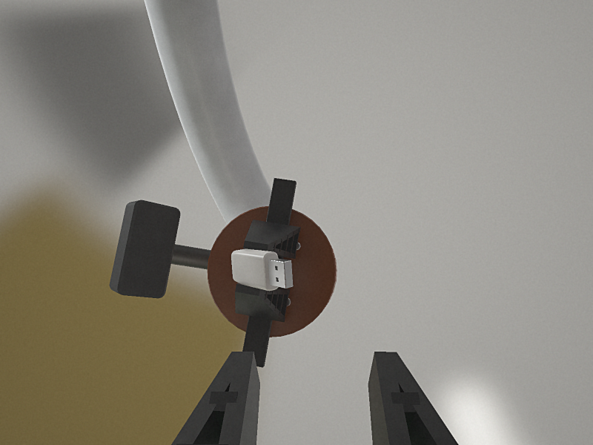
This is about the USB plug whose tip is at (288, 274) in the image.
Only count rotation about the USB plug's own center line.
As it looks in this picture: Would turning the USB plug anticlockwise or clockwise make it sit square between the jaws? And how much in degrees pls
Clockwise, 18°
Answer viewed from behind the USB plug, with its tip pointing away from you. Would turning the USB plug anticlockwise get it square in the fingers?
Yes
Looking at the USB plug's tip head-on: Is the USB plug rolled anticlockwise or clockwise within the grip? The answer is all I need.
Anticlockwise
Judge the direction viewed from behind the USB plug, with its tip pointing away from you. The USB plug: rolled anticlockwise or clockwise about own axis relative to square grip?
Clockwise
